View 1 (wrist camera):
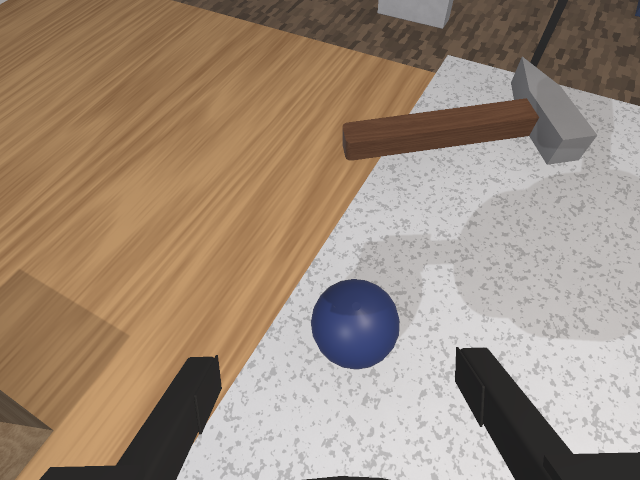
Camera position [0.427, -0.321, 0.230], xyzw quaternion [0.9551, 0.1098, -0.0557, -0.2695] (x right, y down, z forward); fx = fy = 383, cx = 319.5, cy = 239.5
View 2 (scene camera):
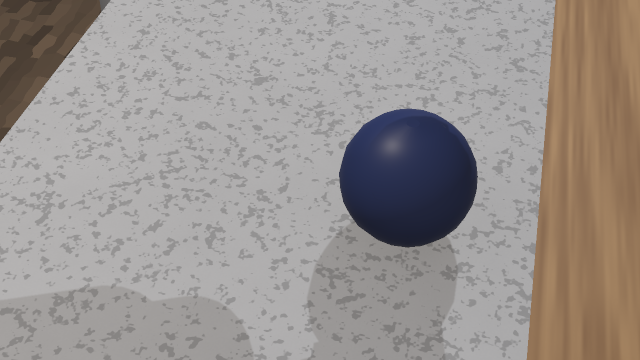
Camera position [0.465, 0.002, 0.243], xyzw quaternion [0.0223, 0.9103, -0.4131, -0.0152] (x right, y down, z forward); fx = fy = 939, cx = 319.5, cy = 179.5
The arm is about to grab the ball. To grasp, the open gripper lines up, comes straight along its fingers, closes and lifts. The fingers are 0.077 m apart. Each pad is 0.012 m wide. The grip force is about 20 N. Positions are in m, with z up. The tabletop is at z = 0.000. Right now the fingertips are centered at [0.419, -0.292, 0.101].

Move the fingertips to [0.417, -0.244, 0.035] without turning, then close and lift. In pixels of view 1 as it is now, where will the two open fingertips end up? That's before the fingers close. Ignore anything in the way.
[283, 311] and [426, 306]

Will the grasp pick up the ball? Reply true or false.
true

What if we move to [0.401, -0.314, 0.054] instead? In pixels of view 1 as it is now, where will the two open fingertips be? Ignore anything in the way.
[191, 441] and [377, 436]

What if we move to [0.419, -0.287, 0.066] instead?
[247, 379] and [434, 374]
